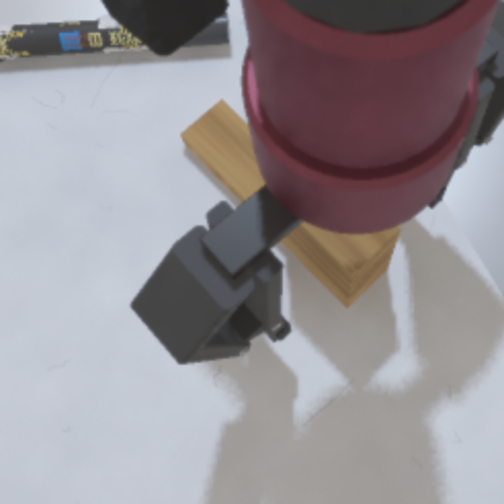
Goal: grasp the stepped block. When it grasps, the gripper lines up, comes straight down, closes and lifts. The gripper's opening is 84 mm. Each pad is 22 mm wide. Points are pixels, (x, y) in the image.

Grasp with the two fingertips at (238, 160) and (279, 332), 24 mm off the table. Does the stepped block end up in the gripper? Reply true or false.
false
